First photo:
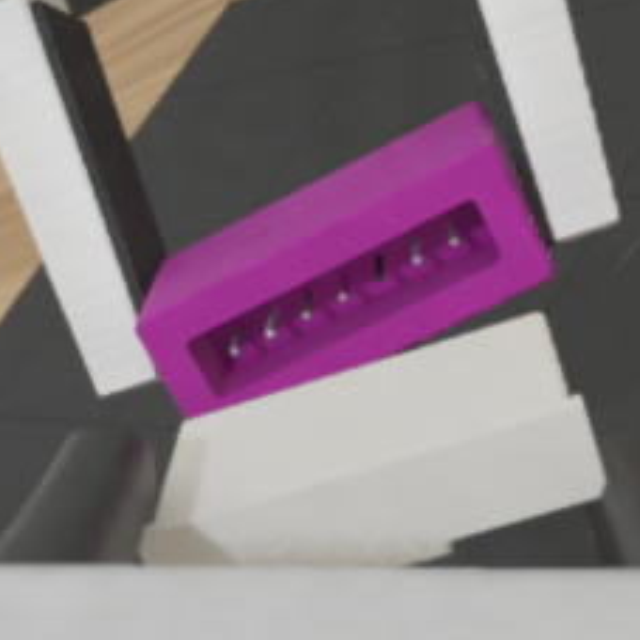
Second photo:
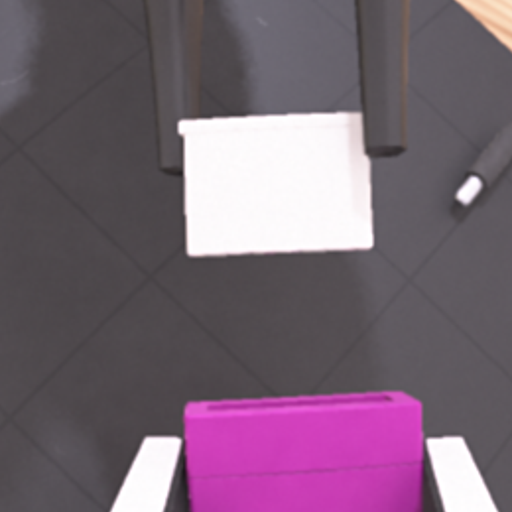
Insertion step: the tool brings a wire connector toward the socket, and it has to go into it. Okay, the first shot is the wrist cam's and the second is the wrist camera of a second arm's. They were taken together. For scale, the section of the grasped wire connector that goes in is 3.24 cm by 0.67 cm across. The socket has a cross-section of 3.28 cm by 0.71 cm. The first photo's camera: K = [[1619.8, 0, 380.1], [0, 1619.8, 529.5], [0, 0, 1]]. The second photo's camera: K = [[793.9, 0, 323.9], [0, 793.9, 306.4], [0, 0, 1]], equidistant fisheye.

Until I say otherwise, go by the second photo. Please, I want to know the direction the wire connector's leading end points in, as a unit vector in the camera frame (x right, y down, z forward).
[0.04, 1.00, 0.03]
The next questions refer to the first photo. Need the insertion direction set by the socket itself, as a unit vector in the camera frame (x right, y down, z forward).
[0.00, -0.42, 0.91]
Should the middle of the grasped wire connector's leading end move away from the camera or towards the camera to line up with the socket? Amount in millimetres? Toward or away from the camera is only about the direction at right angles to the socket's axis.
Towards, 1 mm
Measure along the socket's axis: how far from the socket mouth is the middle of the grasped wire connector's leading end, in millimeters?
27 mm
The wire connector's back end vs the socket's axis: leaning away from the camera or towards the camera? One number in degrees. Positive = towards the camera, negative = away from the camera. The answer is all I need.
0
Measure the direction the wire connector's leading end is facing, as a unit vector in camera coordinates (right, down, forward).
[0.00, -0.42, 0.91]
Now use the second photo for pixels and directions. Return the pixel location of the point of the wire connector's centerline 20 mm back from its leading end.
[276, 140]
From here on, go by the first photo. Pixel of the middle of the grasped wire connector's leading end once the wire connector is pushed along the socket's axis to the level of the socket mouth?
[371, 308]
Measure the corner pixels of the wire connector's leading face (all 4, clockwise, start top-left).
[180, 422], [542, 309], [563, 381], [207, 489]
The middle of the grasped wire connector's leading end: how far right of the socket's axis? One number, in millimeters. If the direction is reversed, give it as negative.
3
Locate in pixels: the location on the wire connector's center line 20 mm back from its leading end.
[370, 496]
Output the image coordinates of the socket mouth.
[342, 301]
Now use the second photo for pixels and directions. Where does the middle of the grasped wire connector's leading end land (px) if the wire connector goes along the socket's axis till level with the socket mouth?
[286, 402]
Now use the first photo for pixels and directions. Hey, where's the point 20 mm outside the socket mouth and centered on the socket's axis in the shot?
[338, 367]
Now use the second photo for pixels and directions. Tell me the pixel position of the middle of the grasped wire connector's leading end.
[280, 251]
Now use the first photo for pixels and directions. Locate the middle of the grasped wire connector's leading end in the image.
[370, 402]
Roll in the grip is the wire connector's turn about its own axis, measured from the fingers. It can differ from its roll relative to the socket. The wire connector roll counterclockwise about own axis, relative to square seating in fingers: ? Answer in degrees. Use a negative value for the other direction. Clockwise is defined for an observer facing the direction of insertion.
19
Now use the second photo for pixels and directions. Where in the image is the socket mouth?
[300, 403]
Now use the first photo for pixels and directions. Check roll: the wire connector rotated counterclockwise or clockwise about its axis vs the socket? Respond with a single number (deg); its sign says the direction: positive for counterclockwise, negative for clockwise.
-9
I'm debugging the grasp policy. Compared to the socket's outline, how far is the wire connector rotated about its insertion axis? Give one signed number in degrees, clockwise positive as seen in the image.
9°
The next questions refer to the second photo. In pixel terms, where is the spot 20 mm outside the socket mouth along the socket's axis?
[295, 290]
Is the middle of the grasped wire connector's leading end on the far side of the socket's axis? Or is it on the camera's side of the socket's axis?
Far side
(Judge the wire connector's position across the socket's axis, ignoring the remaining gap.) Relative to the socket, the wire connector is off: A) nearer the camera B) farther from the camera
B
